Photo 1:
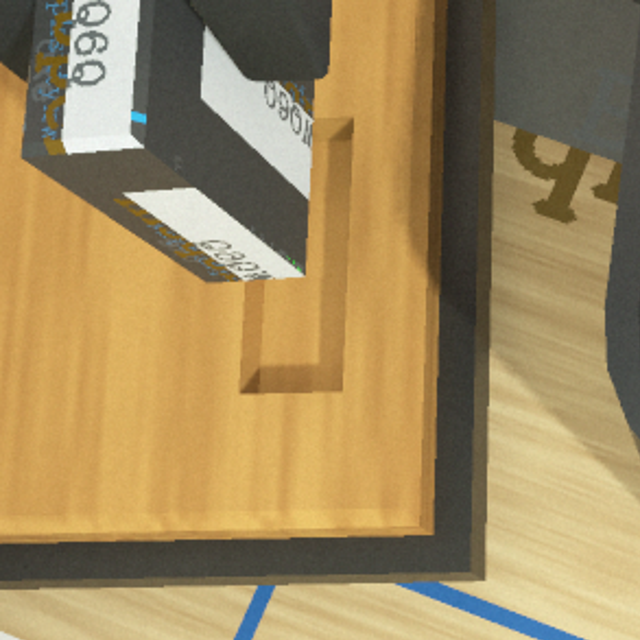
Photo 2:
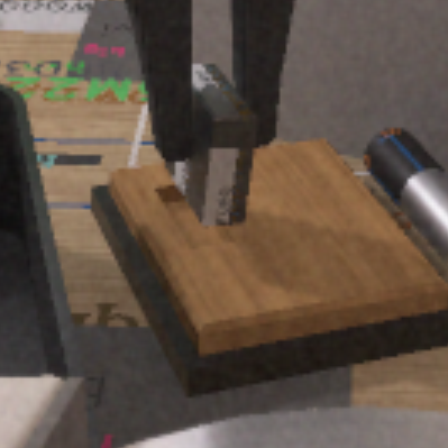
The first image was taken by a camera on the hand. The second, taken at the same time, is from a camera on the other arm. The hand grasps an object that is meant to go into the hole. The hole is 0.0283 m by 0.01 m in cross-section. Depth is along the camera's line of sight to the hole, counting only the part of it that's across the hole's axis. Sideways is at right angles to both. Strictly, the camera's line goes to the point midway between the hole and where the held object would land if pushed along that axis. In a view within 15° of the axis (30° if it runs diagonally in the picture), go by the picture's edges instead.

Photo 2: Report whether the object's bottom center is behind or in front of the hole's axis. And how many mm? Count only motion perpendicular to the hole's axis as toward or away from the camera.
7 mm in front
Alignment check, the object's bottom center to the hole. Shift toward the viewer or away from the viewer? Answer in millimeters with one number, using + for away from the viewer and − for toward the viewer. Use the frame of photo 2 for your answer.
7
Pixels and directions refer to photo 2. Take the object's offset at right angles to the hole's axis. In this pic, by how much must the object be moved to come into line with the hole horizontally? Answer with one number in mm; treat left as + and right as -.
+2 mm
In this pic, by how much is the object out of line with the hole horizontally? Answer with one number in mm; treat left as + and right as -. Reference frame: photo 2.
-2 mm
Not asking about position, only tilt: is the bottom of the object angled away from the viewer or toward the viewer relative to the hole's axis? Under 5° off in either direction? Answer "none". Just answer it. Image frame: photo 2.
none
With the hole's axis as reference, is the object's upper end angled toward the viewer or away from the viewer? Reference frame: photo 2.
away
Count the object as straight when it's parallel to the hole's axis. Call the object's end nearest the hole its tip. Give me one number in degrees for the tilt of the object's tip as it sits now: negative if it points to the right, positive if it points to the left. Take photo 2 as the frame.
+6°
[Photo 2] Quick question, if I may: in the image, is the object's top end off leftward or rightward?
It is off 6° rightward.
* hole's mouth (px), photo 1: (297, 252)
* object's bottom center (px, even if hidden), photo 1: (267, 139)
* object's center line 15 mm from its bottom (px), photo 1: (173, 47)
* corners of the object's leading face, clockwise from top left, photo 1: (234, 12), (315, 4), (302, 272), (218, 278)
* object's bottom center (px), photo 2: (203, 196)
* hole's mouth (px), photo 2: (193, 214)
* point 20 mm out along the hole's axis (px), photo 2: (193, 133)
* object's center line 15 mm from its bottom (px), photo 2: (210, 133)
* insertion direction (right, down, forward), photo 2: [-0.06, 0.79, 0.61]
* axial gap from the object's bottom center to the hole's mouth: 9 mm
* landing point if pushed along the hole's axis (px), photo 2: (203, 230)
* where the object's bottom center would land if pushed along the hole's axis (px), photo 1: (301, 182)
